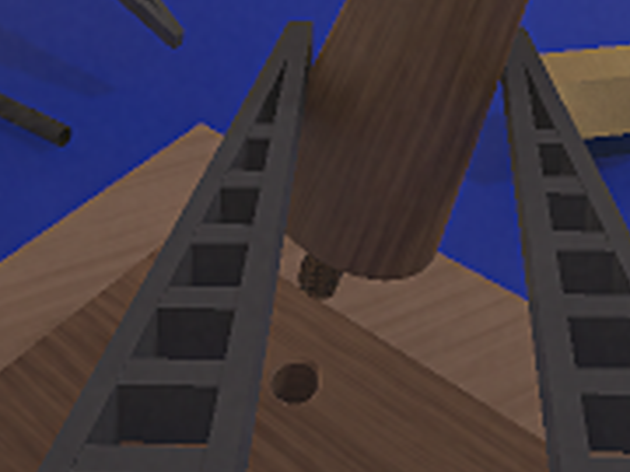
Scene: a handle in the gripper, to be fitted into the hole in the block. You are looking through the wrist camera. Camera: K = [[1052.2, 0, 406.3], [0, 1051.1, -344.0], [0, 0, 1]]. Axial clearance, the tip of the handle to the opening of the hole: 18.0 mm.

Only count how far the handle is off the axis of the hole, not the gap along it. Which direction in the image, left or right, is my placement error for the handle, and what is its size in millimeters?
Right, 3.0 mm
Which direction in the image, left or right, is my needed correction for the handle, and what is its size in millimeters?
Left, 3.0 mm
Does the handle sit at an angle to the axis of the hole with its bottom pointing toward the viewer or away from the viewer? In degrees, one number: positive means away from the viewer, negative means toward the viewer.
-2
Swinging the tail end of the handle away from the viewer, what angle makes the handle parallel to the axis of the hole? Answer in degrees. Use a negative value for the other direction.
-2
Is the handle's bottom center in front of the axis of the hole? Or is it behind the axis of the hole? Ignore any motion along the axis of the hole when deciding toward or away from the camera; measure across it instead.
in front
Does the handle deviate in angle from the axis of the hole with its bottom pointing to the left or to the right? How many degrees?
left, 22°
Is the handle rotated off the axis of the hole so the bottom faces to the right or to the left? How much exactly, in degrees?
left, 22°
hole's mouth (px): [294, 379]
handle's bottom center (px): [315, 284]
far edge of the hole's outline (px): [295, 359]
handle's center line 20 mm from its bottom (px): [367, 162]
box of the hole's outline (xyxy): [271, 359, 318, 400]
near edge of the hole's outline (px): [294, 400]
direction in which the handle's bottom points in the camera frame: [-0.38, 0.92, 0.12]
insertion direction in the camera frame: [-0.02, 0.98, 0.20]
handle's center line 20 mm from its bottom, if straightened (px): [315, 160]
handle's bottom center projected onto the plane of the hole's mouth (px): [315, 390]
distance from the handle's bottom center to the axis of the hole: 3.6 mm
